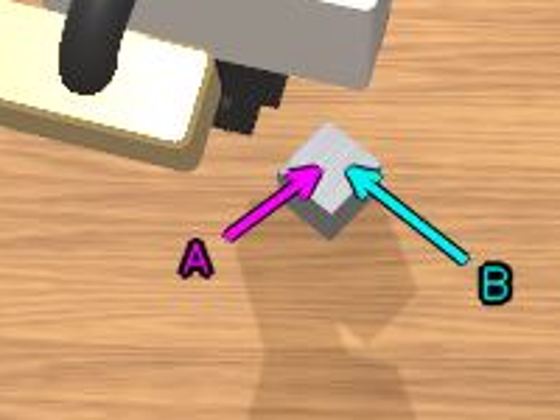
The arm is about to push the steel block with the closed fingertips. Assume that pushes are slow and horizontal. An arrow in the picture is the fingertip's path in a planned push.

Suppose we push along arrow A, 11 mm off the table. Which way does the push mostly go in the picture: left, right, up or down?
right

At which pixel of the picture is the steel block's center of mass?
[329, 181]

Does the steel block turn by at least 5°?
Yes.
